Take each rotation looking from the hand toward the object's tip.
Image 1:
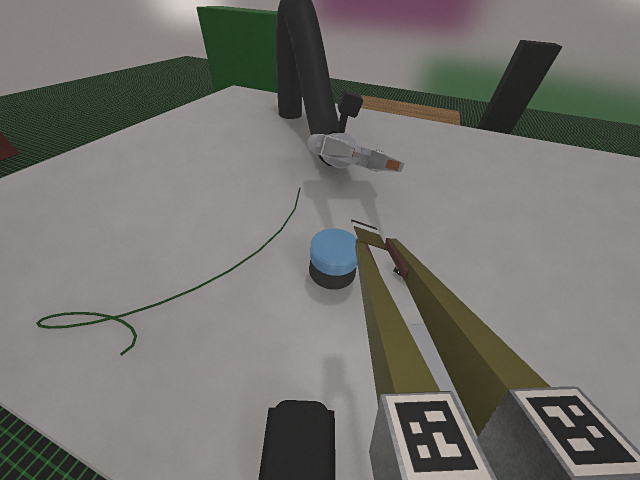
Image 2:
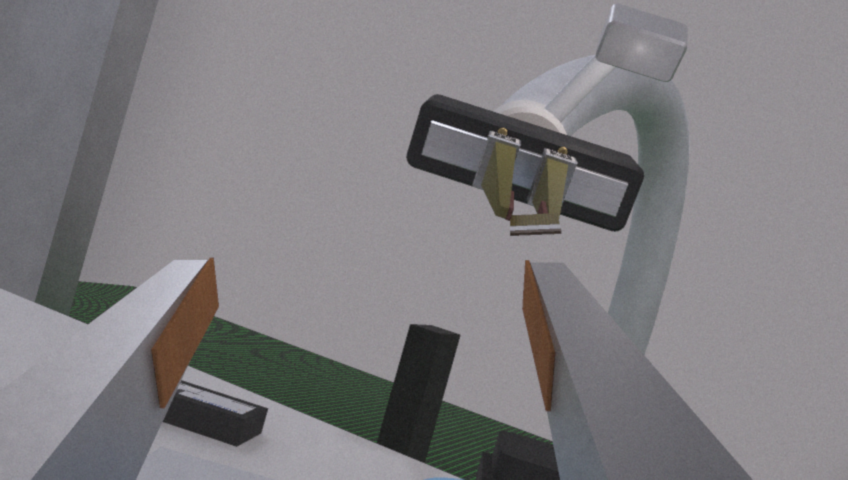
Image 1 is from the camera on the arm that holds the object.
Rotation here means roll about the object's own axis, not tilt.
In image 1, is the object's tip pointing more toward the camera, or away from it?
away

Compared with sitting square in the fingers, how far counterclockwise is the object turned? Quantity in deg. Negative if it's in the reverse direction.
-21
